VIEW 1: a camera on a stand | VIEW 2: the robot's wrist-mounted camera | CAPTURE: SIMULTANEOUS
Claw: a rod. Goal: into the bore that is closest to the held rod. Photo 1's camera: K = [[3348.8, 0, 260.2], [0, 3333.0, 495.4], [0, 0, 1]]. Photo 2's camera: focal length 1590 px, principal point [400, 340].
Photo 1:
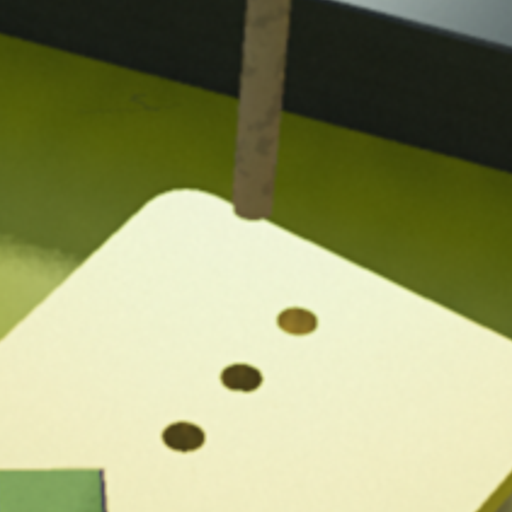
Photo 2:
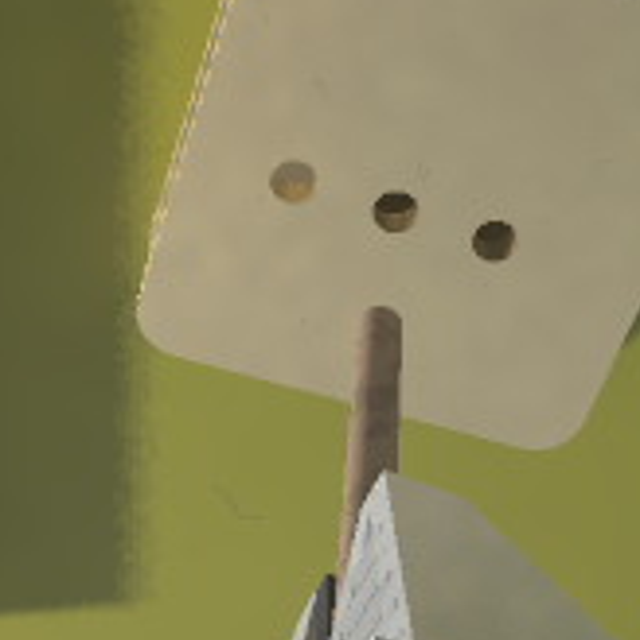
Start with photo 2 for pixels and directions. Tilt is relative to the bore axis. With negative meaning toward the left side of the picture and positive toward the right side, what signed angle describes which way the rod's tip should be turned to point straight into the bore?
-4°

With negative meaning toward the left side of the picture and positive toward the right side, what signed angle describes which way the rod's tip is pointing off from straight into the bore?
+4°

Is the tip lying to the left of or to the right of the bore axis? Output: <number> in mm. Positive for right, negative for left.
-3

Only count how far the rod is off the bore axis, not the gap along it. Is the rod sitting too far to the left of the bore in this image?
Yes

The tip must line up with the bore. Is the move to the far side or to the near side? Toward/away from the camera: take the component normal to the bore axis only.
Near side

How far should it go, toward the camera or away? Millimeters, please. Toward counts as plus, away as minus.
+1 mm

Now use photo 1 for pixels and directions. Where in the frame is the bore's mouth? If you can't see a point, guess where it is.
[241, 378]

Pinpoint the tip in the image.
[251, 210]

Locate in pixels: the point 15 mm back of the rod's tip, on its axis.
[260, 97]

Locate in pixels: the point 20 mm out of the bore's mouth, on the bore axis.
[252, 248]

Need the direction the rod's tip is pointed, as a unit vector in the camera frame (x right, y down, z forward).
[-0.07, 0.74, 0.67]

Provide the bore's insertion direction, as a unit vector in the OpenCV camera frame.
[-0.07, 0.68, 0.73]

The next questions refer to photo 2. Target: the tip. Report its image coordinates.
[379, 325]

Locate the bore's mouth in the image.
[396, 212]

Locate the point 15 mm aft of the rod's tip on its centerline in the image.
[375, 411]

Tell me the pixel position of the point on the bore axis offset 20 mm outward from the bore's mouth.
[406, 301]

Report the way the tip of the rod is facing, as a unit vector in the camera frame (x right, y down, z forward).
[0.02, -0.52, 0.85]

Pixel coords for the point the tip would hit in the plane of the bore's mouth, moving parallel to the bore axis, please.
[370, 221]

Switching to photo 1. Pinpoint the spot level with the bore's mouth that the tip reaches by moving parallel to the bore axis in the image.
[238, 359]
